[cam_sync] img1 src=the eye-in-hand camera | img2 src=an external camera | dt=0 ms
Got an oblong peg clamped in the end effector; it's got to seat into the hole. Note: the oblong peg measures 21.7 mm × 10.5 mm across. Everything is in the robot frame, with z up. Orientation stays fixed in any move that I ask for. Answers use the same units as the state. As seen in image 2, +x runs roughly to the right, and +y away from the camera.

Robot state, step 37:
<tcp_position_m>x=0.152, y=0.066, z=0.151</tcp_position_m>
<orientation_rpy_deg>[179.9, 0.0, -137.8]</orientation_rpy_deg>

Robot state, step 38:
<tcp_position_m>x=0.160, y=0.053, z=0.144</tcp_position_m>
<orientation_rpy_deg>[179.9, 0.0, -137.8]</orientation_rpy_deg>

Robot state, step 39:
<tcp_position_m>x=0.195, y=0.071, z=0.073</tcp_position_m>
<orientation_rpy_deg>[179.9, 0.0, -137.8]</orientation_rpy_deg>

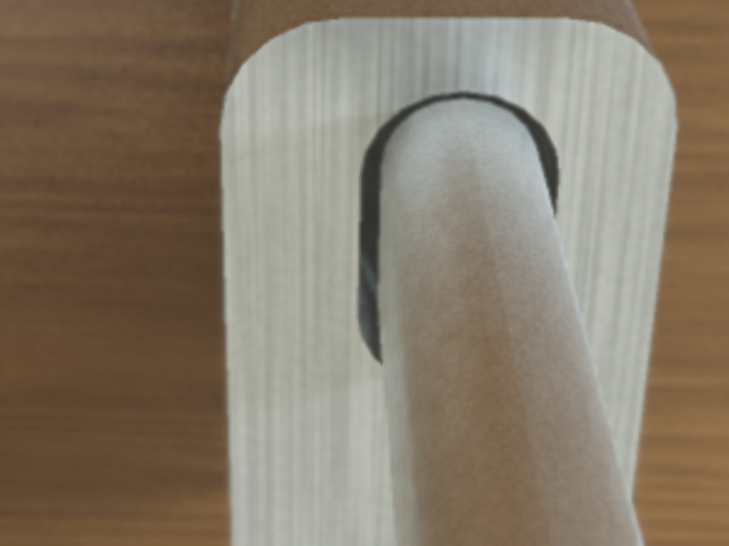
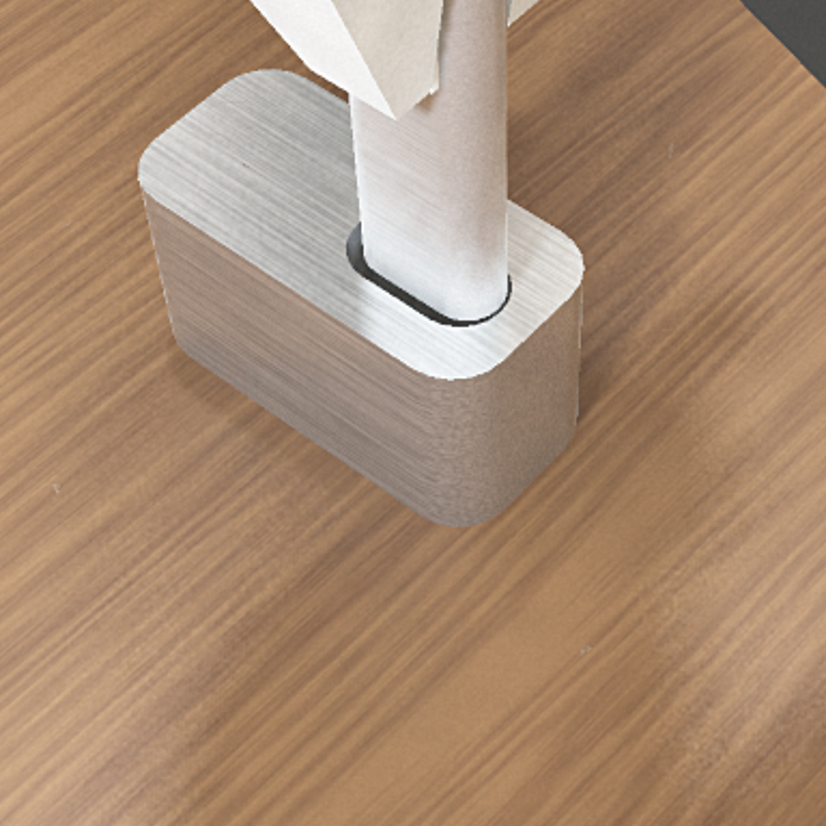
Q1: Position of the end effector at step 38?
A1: x=0.160, y=0.053, z=0.144

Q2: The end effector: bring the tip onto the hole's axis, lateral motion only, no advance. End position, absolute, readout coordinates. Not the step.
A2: x=0.194, y=0.072, z=0.073
